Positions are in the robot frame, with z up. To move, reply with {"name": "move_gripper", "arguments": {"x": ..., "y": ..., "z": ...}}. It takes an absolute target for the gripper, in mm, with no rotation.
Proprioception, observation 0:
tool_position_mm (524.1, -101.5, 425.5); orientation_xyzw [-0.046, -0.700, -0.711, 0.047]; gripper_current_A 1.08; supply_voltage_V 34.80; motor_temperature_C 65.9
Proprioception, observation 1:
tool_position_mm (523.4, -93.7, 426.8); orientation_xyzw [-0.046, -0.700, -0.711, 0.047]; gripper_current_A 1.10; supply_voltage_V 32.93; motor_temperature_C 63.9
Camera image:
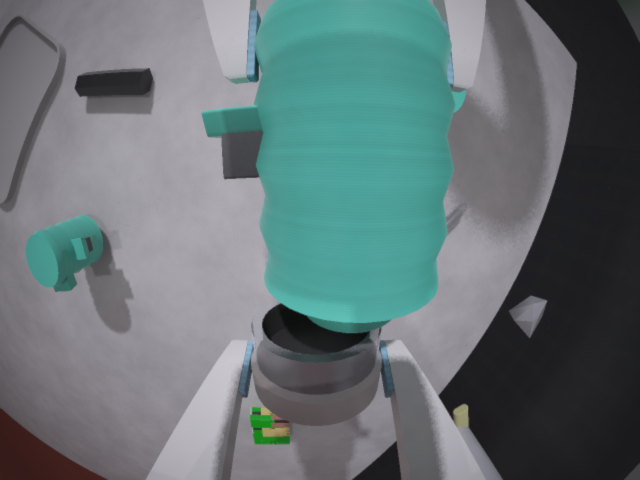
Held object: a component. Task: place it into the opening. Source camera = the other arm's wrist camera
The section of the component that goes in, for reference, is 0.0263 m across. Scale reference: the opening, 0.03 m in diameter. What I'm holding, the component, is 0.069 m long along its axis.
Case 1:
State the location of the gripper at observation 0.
(524.1, -101.5, 425.5)
